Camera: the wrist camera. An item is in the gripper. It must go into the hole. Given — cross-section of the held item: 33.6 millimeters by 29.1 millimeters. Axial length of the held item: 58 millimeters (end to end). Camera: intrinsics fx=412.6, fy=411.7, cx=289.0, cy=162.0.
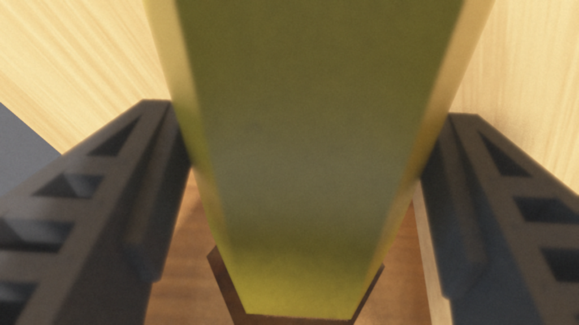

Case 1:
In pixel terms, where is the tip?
(301,236)

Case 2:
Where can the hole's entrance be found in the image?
(295,261)

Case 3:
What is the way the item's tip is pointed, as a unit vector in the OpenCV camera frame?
[0.00, 0.62, 0.78]

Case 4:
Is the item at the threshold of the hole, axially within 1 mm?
No

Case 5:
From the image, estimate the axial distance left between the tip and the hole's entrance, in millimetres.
11.0

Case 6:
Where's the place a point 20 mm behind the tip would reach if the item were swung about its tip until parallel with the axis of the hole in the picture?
(306,169)

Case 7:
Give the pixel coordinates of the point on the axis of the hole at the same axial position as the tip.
(296,235)

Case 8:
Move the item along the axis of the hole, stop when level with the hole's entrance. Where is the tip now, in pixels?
(299,261)

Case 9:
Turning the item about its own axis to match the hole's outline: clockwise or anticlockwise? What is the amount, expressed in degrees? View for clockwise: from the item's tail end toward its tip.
0°

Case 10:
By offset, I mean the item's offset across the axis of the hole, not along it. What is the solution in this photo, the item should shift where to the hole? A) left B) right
A
